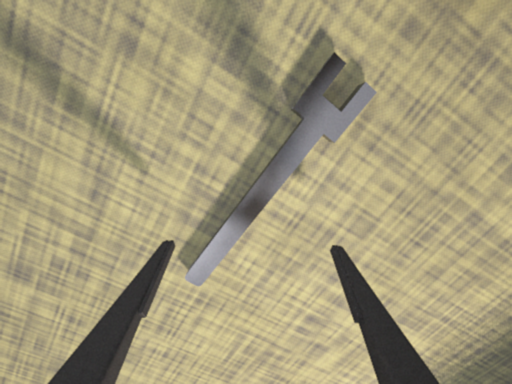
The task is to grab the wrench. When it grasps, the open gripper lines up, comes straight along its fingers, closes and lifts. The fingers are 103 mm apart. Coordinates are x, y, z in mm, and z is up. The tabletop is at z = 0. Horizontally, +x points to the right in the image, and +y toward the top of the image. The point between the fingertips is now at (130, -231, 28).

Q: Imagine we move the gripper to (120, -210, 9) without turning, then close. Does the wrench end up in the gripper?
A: No
